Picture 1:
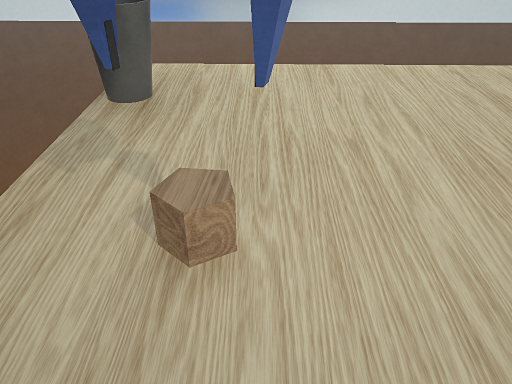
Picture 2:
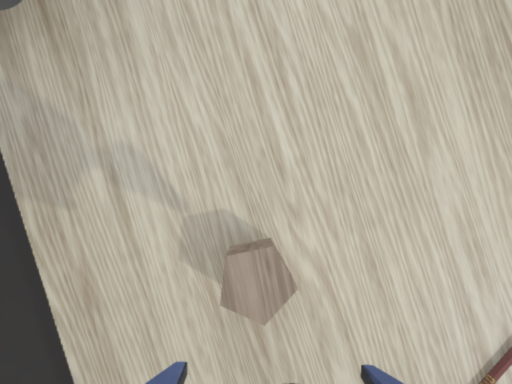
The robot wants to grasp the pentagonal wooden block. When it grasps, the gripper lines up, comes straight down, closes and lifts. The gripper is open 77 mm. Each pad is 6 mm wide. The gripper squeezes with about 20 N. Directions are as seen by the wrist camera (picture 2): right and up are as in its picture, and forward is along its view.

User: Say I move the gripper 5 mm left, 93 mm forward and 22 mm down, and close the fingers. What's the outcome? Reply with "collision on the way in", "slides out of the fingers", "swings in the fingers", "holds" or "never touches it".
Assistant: never touches it

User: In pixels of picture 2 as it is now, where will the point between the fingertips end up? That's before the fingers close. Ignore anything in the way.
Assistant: (259, 330)

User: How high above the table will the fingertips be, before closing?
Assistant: 25 mm
